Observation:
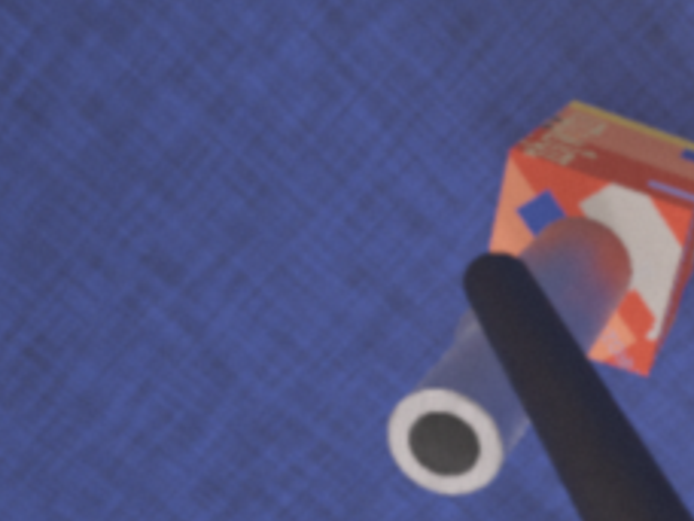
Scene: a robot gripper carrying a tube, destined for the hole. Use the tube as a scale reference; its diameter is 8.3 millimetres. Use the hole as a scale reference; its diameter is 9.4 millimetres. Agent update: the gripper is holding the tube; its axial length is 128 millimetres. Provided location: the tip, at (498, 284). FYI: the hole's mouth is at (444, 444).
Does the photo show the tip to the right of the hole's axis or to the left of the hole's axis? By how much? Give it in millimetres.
right, 10.7 mm
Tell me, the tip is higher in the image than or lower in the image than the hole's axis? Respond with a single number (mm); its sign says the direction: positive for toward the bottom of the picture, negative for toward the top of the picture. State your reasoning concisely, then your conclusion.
Tip at (498, 284), hole at (444, 444)
Gap along the axis ≈ 1.9 mm
Pushed straight in, it lands at (502, 279)
Its miss has a component of 166.6 px toward the top of the picture
Scale that way ≈ 7.67 px/mm
Offset = 166.6 / 7.67 = 21.7 mm
Answer: -21.7
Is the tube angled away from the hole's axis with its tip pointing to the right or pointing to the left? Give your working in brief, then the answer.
Tip at (498, 284)
50 mm back along its center line: (600, 458)
If it were straight, that would be at (343, 449)
The difference has a component of 236.4 px to the right
At about 11.21 px/mm, that's 236.4 / 11.21 = 21.1 mm
Its rear end leans asin(21.1 / 50) = 25° that way, so its tip points to the left
Answer: left
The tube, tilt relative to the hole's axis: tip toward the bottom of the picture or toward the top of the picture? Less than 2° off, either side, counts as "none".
up
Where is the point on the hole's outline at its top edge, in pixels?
(438, 410)
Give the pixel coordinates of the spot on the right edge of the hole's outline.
(480, 444)
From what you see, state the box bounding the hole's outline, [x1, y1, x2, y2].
[407, 410, 480, 477]
